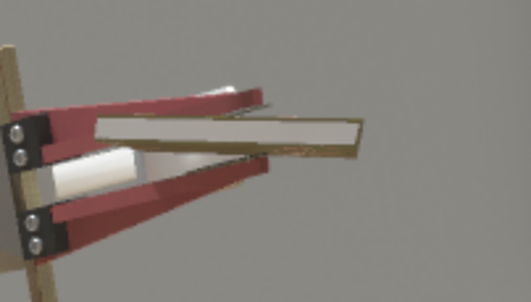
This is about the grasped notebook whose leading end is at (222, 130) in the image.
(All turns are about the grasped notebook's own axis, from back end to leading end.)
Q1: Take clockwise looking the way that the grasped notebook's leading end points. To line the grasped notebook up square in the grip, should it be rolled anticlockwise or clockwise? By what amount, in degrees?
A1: clockwise, 16°
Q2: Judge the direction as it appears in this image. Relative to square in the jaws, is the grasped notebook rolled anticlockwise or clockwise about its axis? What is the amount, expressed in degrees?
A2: clockwise, 16°
